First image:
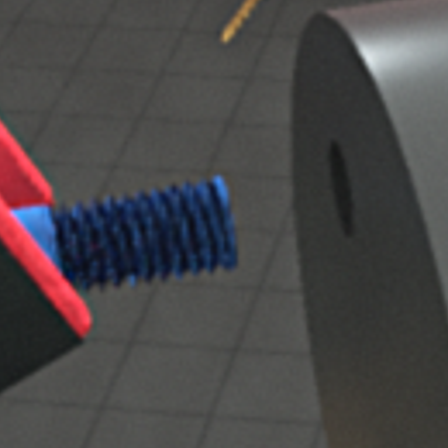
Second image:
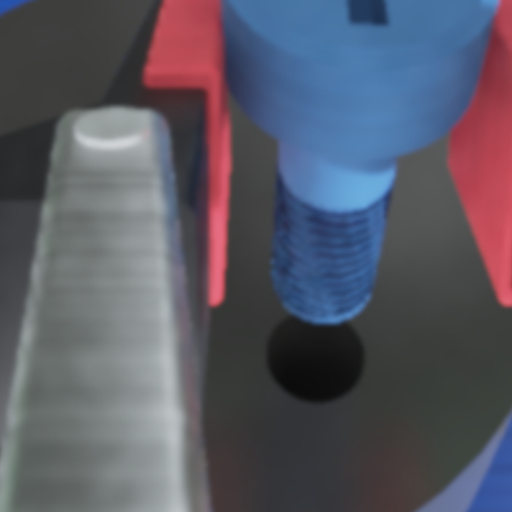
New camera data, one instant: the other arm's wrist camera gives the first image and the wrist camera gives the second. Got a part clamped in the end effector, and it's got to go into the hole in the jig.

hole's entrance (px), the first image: (341, 189)
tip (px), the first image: (227, 222)
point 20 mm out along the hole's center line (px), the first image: (181, 216)
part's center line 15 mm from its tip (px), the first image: (106, 243)
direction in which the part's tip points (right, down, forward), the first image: [0.97, -0.19, 0.17]
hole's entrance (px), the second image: (315, 354)
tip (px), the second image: (322, 278)
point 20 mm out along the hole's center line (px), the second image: (326, 267)
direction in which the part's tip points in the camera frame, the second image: [-0.02, 0.71, 0.70]
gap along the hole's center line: 14.4 mm
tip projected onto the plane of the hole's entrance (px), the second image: (314, 339)
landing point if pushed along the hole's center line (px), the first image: (342, 203)

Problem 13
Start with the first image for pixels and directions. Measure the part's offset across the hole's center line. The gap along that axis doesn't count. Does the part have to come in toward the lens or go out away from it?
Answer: in

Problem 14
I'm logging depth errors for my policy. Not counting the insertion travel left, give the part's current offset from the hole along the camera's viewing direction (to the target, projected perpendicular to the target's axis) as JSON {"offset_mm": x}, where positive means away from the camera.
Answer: {"offset_mm": 1.1}

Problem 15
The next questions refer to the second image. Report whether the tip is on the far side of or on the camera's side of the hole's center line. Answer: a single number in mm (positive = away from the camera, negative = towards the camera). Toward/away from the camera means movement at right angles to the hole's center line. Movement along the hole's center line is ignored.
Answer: 2.0

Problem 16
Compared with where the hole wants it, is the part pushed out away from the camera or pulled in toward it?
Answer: Pushed out
